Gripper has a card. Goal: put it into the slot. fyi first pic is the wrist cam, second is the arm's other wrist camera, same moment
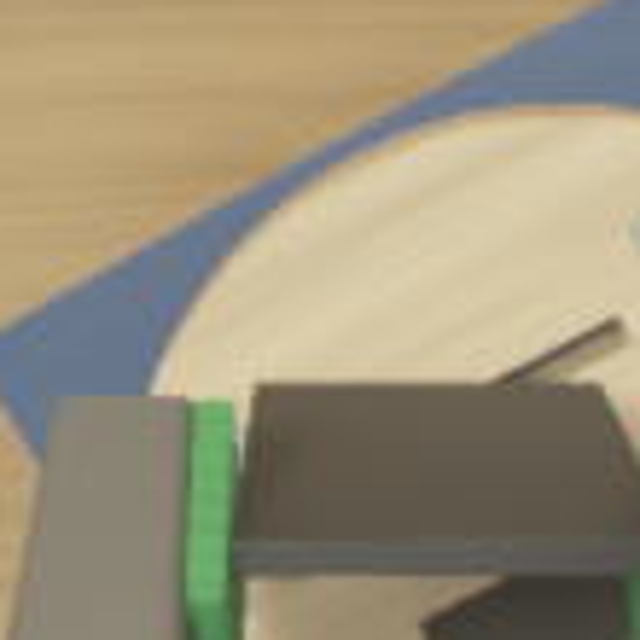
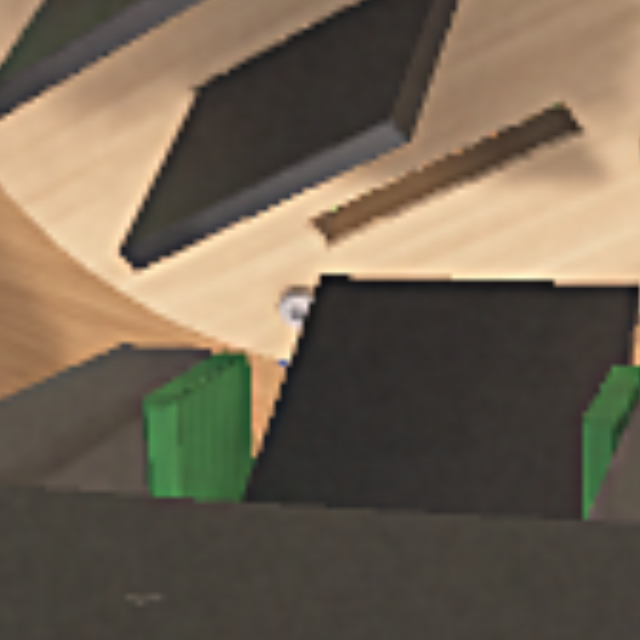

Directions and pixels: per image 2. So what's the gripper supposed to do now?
Twist the card 28° counterclockwise, as seen from its rear end. Move the card 0.52 cm left and 0.19 cm closer to the camera. Then slide it straight in.
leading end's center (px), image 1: [427, 394]
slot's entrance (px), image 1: [479, 407]
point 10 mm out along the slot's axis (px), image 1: [489, 448]
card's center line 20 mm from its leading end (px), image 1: [443, 486]
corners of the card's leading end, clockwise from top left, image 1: [254, 381], [599, 379], [598, 408], [254, 410]
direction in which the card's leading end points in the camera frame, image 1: [-0.02, -0.38, 0.93]
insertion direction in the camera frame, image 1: [-0.02, -0.38, 0.93]
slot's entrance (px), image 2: [438, 178]
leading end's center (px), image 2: [478, 288]
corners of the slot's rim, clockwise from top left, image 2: [307, 222], [561, 105], [580, 130], [326, 244]
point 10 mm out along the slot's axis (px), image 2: [412, 263]
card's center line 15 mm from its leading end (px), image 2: [442, 435]
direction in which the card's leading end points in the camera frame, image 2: [0.08, -0.63, 0.77]
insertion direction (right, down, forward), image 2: [0.08, -0.63, 0.77]
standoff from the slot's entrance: 0.86 cm
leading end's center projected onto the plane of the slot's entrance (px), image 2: [497, 214]
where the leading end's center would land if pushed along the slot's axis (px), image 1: [422, 362]
